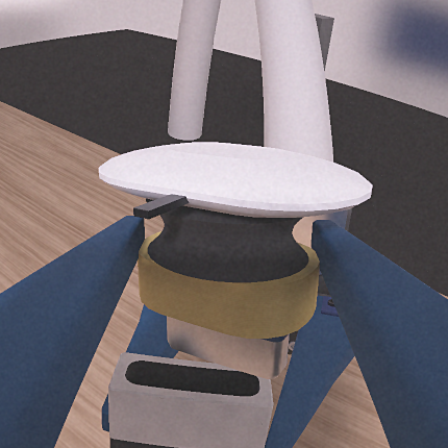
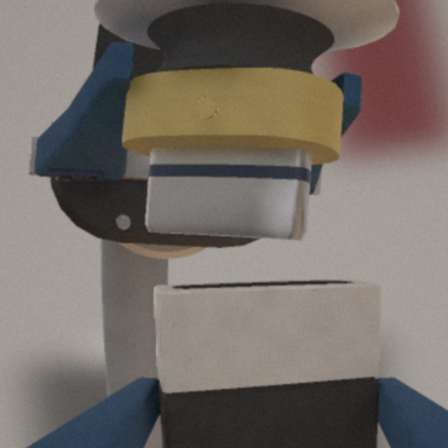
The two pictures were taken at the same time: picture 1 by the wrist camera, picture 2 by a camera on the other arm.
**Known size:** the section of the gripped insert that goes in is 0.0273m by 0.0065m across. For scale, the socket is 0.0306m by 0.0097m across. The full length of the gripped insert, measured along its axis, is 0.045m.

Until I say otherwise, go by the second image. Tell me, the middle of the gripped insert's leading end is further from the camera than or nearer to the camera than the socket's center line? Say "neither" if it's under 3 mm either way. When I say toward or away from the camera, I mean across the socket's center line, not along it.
neither
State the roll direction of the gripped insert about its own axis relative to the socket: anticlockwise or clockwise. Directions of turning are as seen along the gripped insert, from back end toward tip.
Clockwise
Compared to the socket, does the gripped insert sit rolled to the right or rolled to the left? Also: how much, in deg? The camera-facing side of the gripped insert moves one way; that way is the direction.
Left, 28°
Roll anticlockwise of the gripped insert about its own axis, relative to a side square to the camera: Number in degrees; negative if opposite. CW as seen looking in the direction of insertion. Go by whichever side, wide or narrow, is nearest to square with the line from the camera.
-18
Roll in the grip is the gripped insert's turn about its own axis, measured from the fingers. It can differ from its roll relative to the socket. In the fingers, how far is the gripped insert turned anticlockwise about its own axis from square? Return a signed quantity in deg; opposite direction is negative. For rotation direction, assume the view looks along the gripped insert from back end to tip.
-28
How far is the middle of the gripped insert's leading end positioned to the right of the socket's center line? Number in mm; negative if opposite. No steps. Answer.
-6.7
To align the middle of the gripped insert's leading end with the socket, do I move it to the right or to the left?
Right
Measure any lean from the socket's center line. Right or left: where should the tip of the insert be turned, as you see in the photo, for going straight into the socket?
right
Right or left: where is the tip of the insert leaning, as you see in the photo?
left
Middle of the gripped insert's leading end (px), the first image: (224, 357)
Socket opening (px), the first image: (192, 378)
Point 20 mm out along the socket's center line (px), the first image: (200, 302)
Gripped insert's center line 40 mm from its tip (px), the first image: (228, 174)
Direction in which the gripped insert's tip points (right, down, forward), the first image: [-0.02, 0.97, 0.25]
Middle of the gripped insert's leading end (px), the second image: (223, 235)
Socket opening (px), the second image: (264, 283)
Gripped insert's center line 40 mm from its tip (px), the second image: (241, 12)
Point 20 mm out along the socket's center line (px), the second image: (262, 164)
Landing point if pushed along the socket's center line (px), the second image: (224, 284)
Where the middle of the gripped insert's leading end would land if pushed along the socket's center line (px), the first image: (220, 386)
